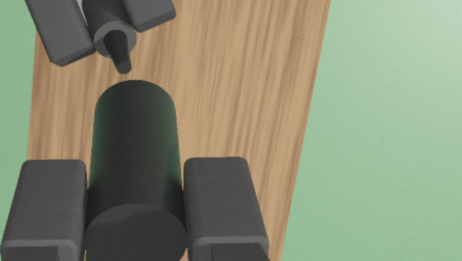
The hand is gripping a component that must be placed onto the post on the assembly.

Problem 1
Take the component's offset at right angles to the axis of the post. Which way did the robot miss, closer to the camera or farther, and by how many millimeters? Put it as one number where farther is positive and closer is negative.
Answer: -5.9 mm

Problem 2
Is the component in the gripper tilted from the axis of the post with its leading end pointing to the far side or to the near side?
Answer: far side

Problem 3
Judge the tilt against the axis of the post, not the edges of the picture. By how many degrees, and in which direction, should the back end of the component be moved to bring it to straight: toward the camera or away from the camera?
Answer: 7.2°, away from the camera

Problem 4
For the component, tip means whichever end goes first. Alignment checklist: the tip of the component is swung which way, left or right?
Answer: right

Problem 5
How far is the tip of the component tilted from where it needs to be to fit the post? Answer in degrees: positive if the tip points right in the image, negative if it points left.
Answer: +9.1°
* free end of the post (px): (124, 68)
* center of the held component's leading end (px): (135, 114)
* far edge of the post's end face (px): (126, 74)
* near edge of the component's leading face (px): (125, 79)
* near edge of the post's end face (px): (122, 61)
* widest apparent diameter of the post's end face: 15 px
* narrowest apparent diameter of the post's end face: 13 px
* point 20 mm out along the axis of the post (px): (143, 127)
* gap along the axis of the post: 22.7 mm
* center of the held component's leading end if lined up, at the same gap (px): (145, 137)
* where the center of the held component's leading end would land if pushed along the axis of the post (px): (114, 45)
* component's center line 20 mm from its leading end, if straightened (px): (159, 191)
